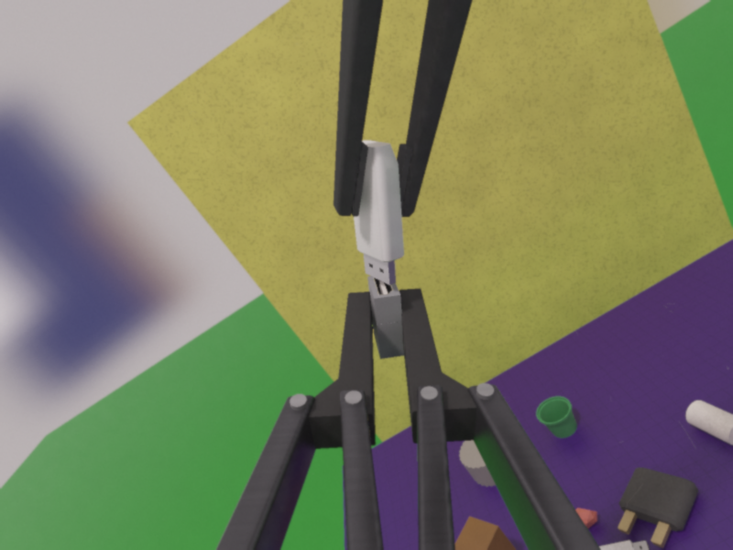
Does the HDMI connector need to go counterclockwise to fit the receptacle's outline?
No

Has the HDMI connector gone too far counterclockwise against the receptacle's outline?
Yes

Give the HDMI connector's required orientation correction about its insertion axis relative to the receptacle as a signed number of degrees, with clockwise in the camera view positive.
29°
